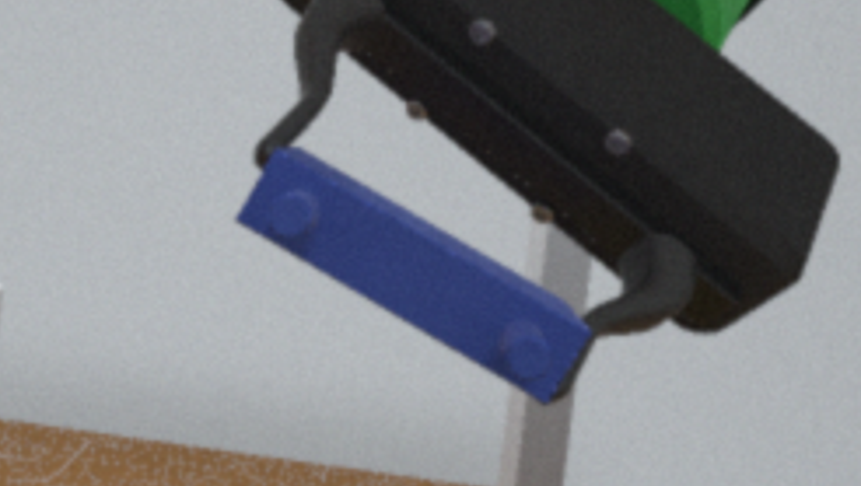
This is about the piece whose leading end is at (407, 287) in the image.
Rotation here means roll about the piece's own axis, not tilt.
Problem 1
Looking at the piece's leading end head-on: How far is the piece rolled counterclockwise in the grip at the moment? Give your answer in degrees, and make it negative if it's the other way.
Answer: 10

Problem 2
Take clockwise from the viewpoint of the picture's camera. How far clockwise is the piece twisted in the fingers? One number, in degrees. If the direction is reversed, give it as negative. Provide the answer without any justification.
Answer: -10

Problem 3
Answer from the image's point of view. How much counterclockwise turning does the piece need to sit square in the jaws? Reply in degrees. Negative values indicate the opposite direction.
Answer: -10

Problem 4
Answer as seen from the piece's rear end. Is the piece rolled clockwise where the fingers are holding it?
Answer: Yes
